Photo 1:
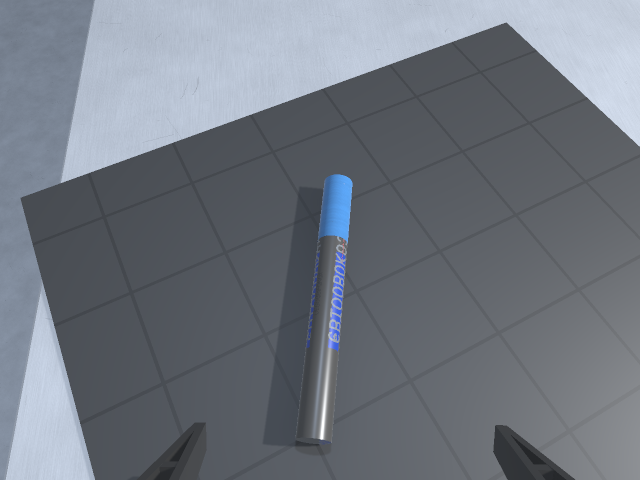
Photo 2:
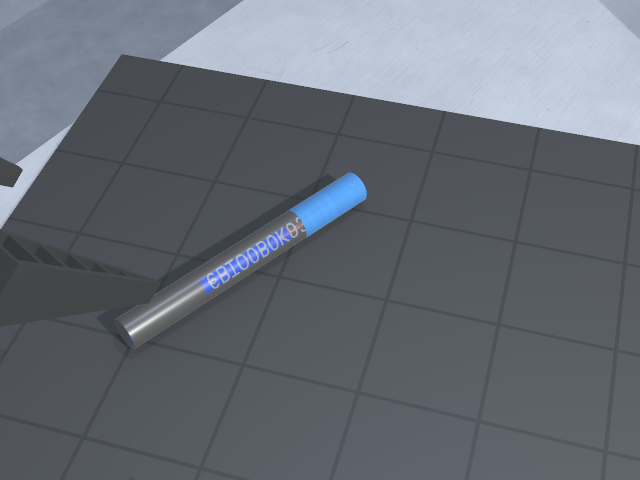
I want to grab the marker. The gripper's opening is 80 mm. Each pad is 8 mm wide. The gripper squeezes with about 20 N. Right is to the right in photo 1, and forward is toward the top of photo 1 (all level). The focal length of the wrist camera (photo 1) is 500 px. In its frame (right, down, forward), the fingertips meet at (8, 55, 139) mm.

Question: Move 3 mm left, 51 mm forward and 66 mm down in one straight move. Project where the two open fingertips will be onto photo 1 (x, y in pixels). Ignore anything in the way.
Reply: (240, 337) and (420, 339)

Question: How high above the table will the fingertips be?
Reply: 27 mm

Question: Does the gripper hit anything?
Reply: No
